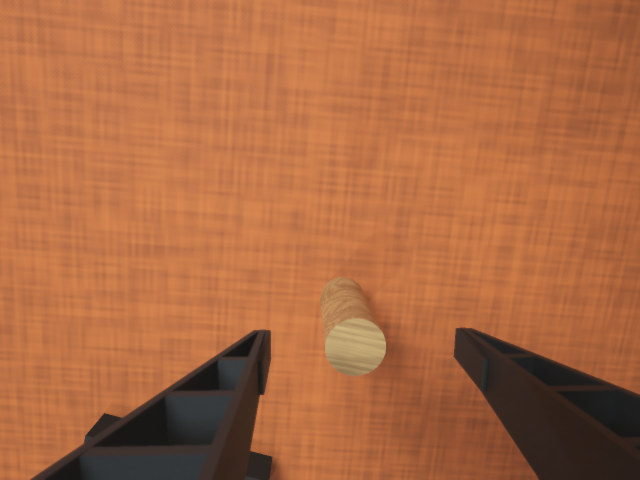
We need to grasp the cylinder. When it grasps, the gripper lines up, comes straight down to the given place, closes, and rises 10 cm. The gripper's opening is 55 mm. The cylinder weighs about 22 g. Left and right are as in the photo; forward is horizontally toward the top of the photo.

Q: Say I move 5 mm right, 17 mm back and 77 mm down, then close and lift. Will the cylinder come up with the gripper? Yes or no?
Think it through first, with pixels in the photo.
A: Open fingertips: [296, 309] and [404, 308]
Their height above the table: 35 mm
Way in: clear.
The fingers overlap it by 30 mm from their tips.
Width at the pads: 25 mm
Once gripped, the pads press on it about 10° from head-on.
Weight: about 22 g
Center of mass: [347, 318], 7 mm horizontally from the middle of where it's gripped
The pads can hold that.
Answer: Yes
